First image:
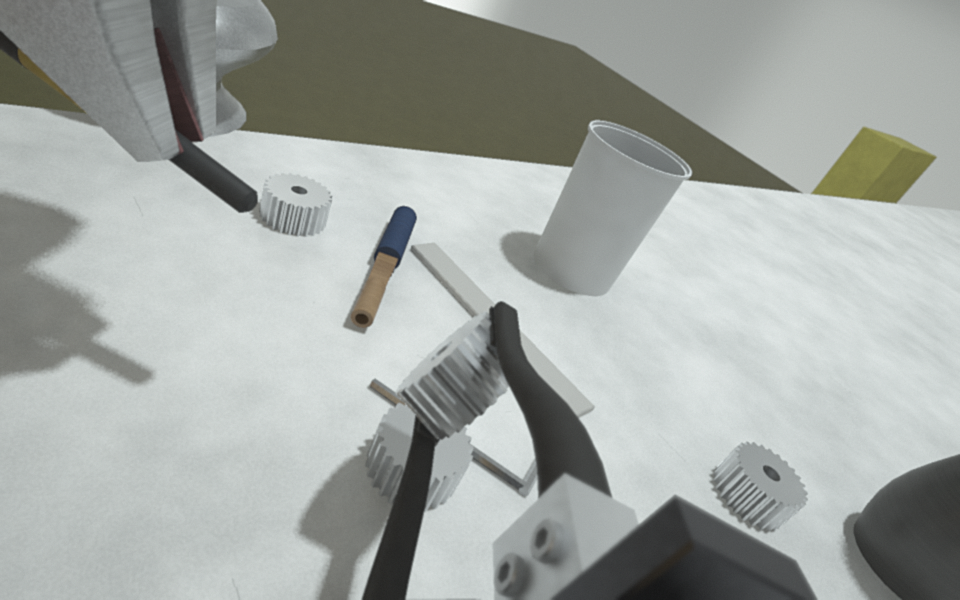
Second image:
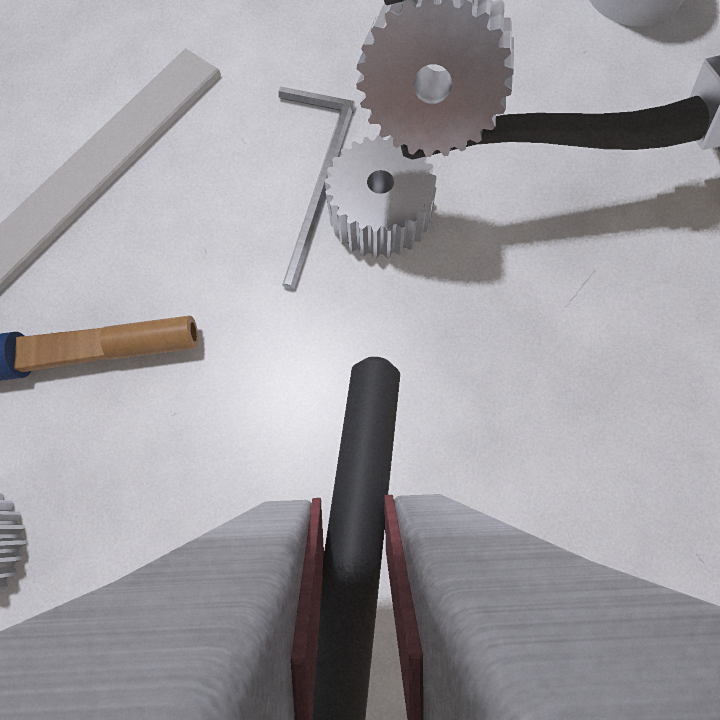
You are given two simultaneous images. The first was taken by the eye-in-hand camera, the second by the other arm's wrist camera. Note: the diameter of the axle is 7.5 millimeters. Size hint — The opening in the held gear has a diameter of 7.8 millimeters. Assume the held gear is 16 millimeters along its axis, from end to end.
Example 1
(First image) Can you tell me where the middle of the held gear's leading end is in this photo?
[441, 351]

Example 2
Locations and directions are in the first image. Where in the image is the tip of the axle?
[252, 205]

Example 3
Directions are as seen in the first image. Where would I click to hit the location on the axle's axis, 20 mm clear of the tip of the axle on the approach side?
[312, 250]

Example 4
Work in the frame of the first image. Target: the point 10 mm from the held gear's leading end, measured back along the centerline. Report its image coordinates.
[466, 379]

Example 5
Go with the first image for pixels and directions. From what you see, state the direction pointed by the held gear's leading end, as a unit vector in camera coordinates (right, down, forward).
[-0.66, -0.75, -0.09]

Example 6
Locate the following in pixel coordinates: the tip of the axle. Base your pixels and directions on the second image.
[376, 363]

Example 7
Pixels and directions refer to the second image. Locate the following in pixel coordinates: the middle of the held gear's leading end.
[432, 84]

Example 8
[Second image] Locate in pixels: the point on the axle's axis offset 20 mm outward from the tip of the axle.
[389, 260]

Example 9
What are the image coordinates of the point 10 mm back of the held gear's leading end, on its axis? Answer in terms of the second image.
[437, 64]

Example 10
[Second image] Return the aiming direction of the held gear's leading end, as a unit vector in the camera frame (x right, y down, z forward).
[-0.19, 0.75, -0.63]

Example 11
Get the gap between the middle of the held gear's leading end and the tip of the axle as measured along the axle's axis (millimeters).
64 mm

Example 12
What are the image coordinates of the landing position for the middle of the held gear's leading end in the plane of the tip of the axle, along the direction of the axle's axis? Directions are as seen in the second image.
[405, 358]

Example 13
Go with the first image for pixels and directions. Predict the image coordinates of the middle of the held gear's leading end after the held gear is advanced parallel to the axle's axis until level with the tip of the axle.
[244, 203]

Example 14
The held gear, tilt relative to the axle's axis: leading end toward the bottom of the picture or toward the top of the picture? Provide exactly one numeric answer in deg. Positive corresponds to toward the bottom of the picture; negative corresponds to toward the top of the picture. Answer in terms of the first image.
-11

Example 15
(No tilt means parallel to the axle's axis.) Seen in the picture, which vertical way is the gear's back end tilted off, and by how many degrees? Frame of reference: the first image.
Down, 11°

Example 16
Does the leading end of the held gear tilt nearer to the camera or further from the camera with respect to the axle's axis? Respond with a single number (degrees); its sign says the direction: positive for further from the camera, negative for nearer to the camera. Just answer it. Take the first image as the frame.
-5

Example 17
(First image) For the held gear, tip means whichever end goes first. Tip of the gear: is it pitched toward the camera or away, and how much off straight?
Toward, 5°

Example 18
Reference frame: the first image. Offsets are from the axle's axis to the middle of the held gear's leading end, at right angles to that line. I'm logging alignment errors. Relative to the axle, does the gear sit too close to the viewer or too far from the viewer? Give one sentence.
It sits too close to the viewer.

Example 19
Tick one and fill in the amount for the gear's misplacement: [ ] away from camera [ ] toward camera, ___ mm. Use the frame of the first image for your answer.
Toward camera, 5 mm
